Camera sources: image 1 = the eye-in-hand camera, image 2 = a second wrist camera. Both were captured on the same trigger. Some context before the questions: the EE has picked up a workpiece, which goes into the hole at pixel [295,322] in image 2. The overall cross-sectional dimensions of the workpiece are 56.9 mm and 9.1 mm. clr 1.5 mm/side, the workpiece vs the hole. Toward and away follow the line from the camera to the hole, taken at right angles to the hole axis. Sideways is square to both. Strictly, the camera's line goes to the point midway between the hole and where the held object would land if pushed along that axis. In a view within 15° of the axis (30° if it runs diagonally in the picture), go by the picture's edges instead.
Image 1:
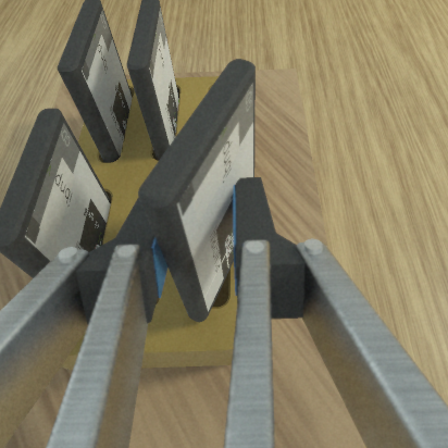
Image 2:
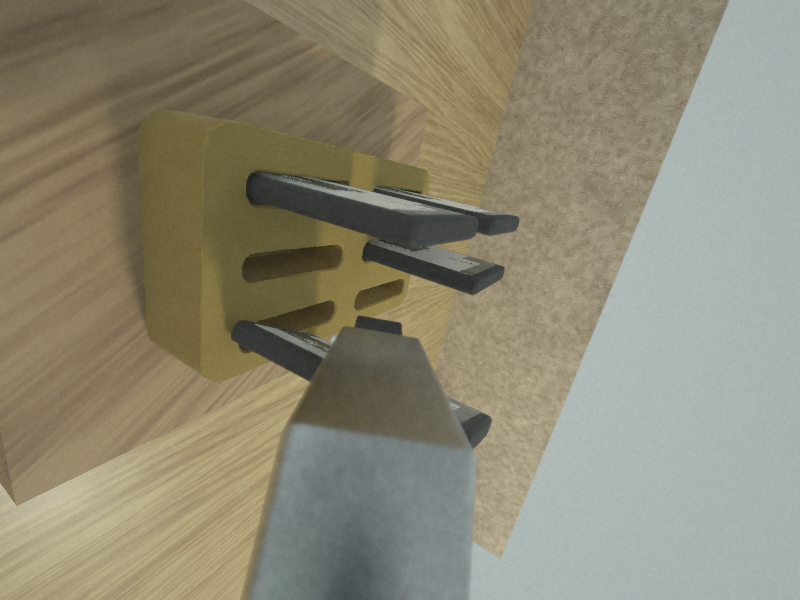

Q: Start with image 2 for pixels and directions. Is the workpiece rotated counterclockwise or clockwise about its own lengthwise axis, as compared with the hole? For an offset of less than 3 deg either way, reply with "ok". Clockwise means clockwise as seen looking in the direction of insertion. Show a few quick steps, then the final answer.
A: Across its tip, its midline runs from (275, 343) to (281, 330)
Matched to the hole, that would run from (278, 343) to (279, 330)
So it's rolled about 26° clockwise
Answer: clockwise

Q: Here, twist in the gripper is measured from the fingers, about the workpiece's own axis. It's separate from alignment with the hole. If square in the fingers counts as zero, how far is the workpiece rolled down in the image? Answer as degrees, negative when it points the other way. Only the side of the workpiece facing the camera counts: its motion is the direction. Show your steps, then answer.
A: Across its tip, its midline runs from (275, 343) to (281, 330)
Square in the fingers, that would run from (278, 343) to (279, 330)
So it's rolled about 26° up in the image
Answer: -26

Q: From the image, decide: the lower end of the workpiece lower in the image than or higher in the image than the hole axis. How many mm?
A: lower, 9.1 mm

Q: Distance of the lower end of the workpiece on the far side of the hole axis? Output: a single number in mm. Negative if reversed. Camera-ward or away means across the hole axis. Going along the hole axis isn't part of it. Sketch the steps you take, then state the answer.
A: Image 2: tip at (278, 337), hole at (295, 322)
Image 1: tip at (223, 260), hole at (215, 240)
Let g be the gap along the axis, d the offset away from image 2's camera, and s the offset downward in image 2
s ≈ 9.1 mm
In image 2 it looks -3.4 mm out along the axis: 0.78 g + 0.62 d - 0.02 s = -3.4
In image 1 it looks 2.3 mm across the axis (right is positive): 0.7 d + 0.72 s = 2.3
Solving: g = 0.7 mm, d = -6.1 mm
Answer: -6.1
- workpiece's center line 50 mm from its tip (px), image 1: (216, 205)
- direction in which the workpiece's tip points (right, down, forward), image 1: [0.03, 0.66, 0.75]
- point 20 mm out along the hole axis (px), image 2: (327, 338)
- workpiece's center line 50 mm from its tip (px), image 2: (369, 381)
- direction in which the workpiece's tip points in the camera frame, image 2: [-0.86, -0.31, 0.40]
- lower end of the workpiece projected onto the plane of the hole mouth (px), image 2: (277, 336)
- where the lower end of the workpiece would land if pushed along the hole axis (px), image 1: (223, 261)

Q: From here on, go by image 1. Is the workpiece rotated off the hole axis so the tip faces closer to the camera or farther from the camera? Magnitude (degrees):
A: closer, 2 deg

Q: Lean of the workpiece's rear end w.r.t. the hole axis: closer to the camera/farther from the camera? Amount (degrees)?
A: farther, 2 deg
